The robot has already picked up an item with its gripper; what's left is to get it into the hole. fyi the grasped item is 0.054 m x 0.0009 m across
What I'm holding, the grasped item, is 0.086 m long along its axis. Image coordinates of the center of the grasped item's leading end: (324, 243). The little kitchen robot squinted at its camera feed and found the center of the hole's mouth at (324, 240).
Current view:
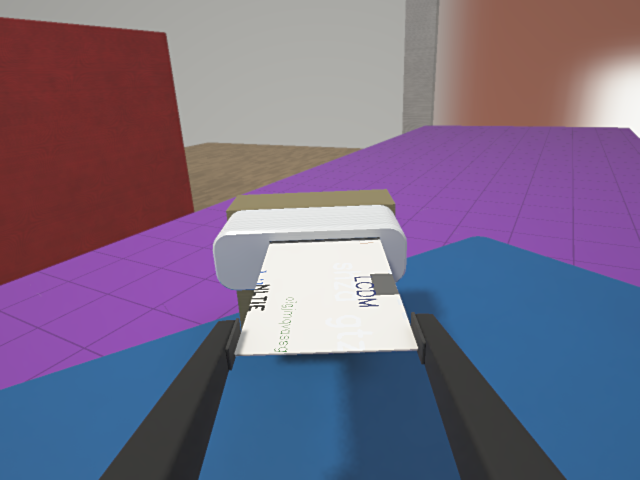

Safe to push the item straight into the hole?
Yes. It's lined up and straight, so slide it straight in.
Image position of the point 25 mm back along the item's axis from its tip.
(324, 264)
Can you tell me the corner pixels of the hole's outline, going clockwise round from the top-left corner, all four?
(271, 241), (377, 237), (377, 239), (271, 243)
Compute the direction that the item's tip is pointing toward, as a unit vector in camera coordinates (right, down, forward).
[0.01, -0.37, 0.93]
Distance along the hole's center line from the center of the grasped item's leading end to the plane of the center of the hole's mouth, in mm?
3.2 mm
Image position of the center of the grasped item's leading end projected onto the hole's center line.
(324, 243)
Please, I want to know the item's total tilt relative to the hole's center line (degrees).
1
